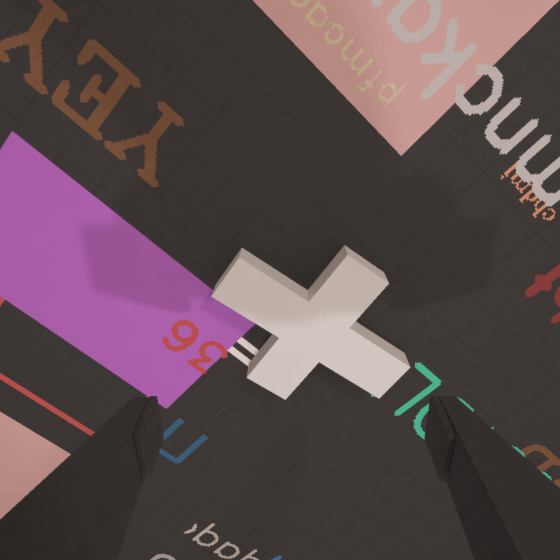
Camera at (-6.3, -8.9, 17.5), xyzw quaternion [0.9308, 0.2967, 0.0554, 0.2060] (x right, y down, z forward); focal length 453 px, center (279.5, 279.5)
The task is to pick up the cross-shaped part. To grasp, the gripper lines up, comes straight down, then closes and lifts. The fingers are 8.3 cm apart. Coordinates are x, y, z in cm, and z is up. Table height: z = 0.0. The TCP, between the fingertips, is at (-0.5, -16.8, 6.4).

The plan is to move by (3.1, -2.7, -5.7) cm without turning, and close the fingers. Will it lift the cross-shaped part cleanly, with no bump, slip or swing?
No
